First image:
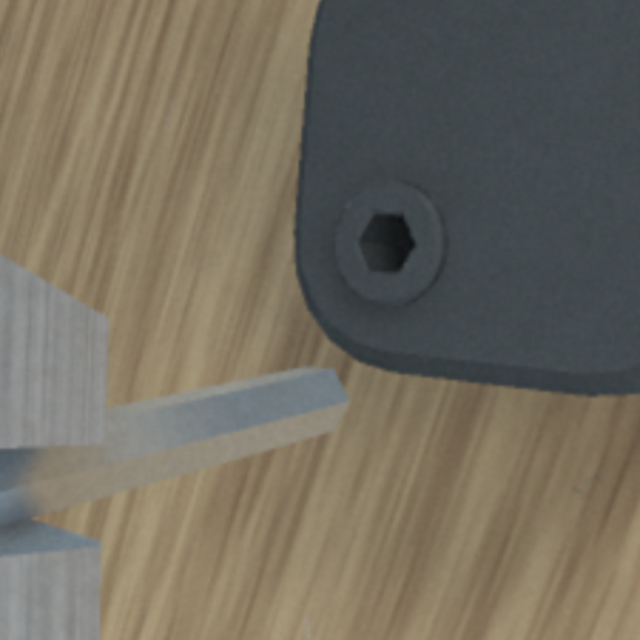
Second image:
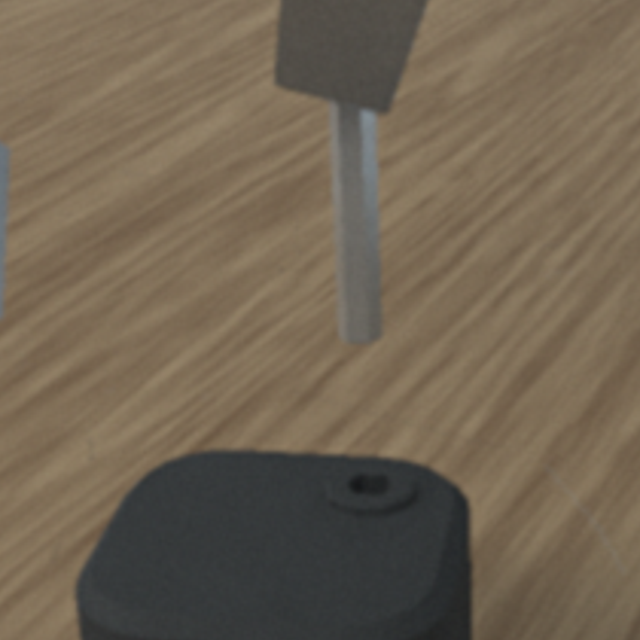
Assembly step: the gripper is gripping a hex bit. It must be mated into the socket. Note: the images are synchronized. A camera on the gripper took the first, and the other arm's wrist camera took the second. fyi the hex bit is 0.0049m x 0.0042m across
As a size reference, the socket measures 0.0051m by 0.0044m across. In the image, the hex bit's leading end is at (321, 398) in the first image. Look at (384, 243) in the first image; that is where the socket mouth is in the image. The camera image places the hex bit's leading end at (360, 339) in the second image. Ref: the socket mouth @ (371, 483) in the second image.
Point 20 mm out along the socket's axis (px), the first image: (230, 222)
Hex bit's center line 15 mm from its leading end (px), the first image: (188, 431)
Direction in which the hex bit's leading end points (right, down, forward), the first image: [0.54, -0.08, 0.84]
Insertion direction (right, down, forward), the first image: [0.55, 0.02, 0.83]
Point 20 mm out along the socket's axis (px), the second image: (364, 308)
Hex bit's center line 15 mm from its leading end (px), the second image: (355, 205)
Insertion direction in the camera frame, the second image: [0.06, 0.92, 0.39]
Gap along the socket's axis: 11.4 mm
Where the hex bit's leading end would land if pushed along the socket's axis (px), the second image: (364, 432)
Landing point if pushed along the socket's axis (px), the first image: (401, 393)
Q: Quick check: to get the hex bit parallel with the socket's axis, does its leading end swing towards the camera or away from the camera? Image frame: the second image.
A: Away
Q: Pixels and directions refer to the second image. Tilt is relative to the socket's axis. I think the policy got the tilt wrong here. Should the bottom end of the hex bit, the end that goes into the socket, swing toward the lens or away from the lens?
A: away
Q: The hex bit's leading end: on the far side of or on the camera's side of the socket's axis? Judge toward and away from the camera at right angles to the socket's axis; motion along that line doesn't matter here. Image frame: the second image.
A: Far side
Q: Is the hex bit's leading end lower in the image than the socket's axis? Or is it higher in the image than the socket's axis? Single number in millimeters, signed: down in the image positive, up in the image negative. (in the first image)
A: 11.4
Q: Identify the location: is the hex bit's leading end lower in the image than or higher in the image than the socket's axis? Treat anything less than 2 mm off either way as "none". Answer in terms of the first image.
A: Lower
